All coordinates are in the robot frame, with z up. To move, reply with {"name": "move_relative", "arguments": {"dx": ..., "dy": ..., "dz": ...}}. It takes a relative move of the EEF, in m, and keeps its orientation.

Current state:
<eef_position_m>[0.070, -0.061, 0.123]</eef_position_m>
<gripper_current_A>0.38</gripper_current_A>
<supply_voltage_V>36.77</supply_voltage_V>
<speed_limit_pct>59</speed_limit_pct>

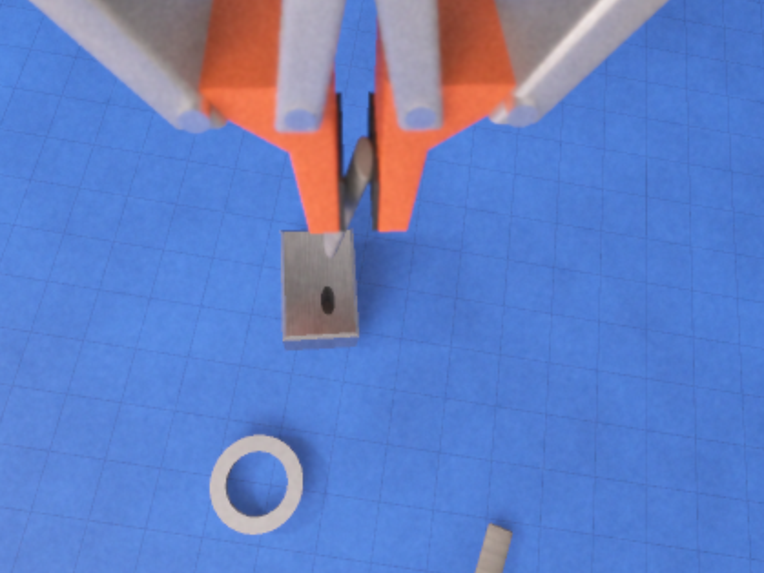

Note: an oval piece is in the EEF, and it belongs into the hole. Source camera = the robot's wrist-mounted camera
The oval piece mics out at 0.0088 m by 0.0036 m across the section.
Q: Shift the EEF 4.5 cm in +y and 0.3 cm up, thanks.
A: {"name": "move_relative", "arguments": {"dx": 0.000, "dy": 0.045, "dz": 0.003}}
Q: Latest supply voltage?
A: 36.77 V
